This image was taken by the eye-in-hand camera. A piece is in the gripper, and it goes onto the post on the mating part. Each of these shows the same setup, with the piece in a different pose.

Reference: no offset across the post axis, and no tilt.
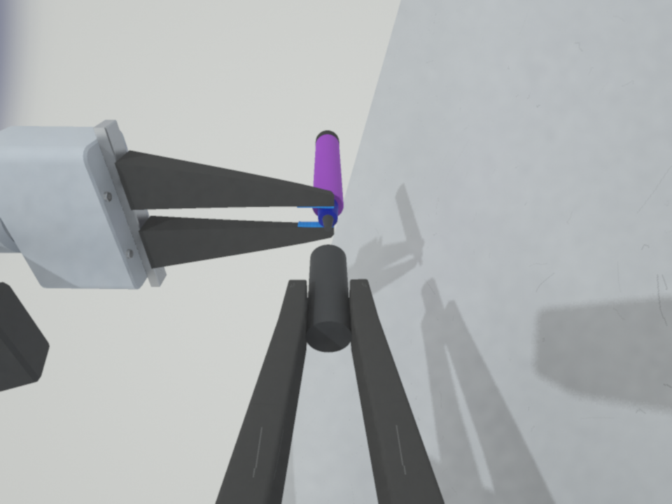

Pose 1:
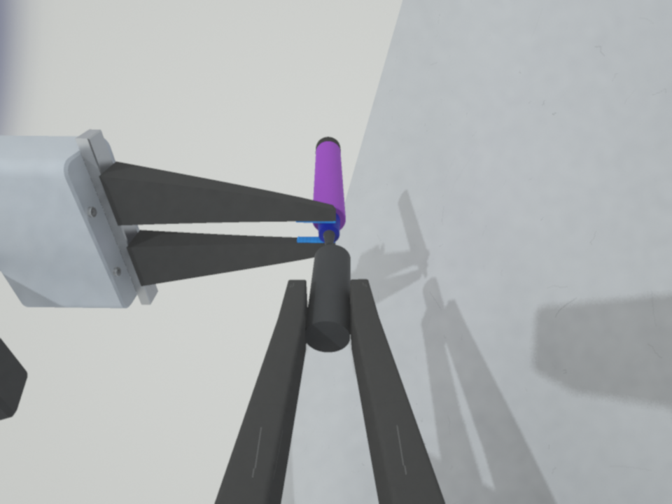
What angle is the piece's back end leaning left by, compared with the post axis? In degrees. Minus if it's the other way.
3.2
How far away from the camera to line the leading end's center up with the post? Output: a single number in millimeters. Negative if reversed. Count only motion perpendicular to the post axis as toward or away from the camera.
-0.8
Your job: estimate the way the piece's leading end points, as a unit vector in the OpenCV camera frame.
[0.03, -0.59, 0.81]

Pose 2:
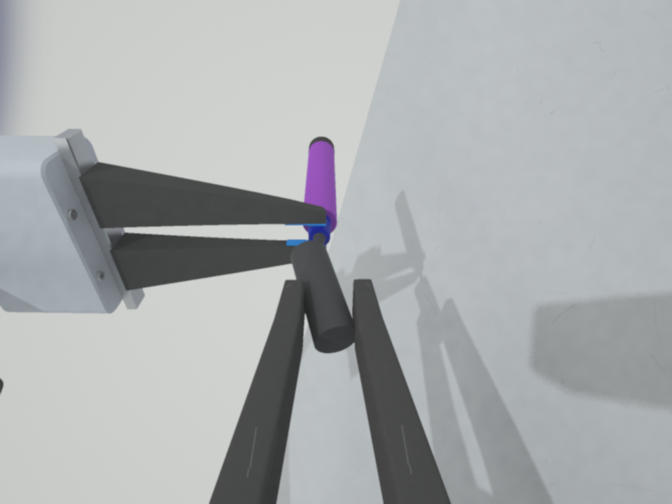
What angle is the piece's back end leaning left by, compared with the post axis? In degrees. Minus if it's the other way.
-14.7
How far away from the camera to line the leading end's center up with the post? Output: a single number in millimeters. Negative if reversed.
0.0
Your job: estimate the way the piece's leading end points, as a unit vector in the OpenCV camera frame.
[-0.26, -0.67, 0.69]

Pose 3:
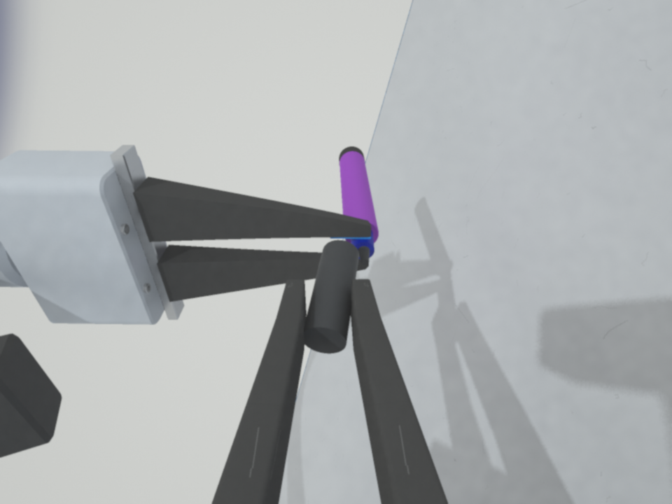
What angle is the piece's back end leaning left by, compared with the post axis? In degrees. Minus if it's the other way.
9.9
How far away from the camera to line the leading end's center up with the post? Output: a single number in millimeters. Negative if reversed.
7.8
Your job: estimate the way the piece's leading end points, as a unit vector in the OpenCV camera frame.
[0.14, -0.68, 0.72]

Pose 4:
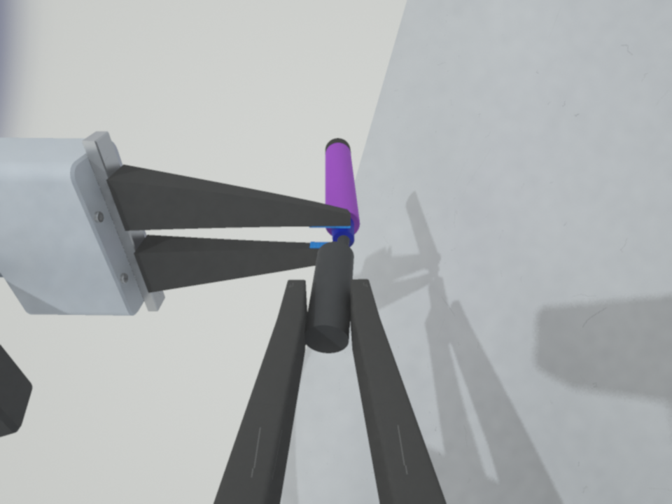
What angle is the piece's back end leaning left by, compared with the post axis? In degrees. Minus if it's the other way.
5.7
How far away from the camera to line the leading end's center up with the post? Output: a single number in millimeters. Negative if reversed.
-0.1
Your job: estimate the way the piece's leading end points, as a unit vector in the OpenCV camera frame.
[0.08, -0.65, 0.76]

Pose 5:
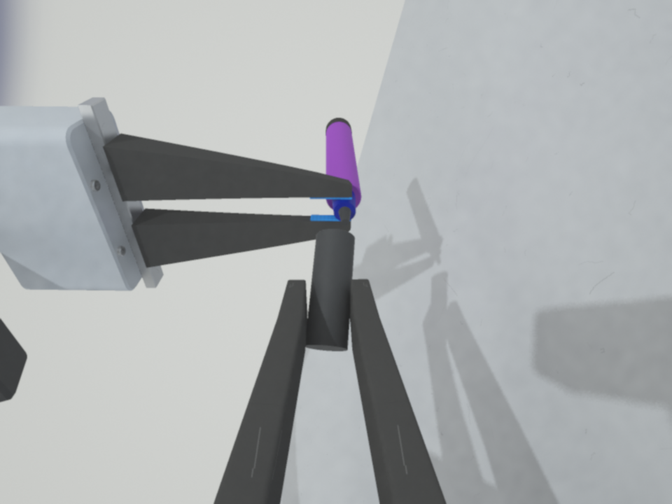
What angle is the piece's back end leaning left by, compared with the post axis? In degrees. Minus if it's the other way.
7.1
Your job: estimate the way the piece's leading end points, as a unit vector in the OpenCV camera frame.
[0.08, -0.93, 0.36]

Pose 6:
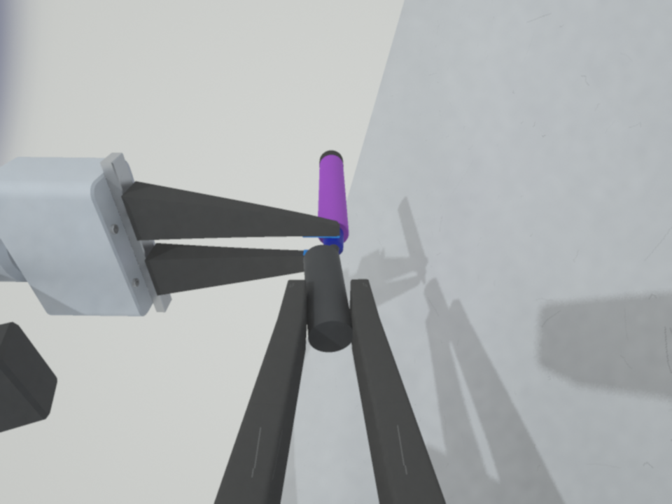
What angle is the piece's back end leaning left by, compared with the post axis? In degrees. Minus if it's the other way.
-4.7
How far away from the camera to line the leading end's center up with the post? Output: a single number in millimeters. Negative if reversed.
12.8
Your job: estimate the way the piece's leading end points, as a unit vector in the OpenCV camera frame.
[-0.10, -0.59, 0.80]

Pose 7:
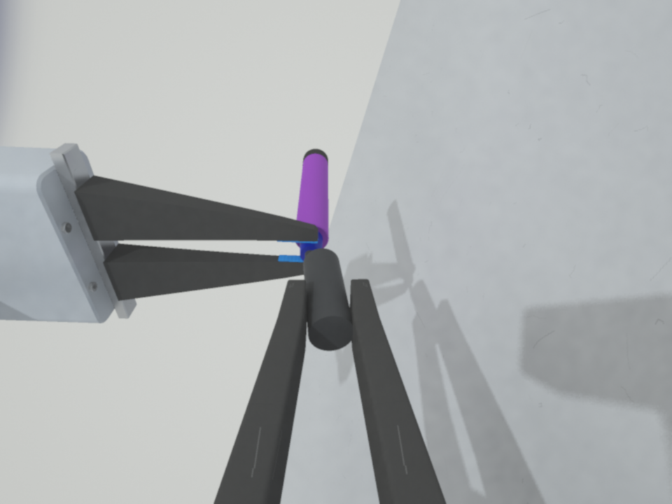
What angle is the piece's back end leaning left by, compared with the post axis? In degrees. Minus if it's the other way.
-4.8
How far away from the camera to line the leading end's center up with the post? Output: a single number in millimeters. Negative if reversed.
3.6
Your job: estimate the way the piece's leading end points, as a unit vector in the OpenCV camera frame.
[-0.11, -0.51, 0.85]
